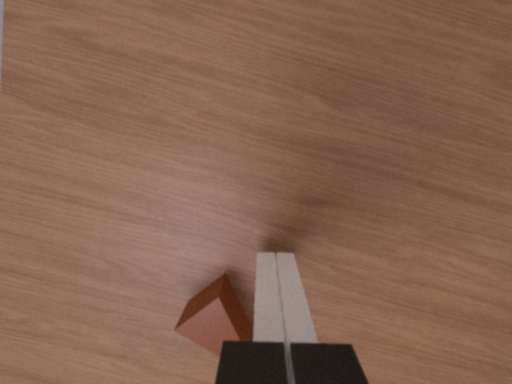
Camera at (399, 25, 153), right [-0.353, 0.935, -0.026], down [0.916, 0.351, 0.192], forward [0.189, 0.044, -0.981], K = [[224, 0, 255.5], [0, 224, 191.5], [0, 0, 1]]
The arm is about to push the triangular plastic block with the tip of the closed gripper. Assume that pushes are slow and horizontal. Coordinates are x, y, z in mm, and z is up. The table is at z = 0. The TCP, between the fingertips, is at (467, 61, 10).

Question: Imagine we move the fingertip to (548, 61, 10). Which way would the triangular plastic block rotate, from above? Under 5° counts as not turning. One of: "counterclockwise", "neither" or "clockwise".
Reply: clockwise
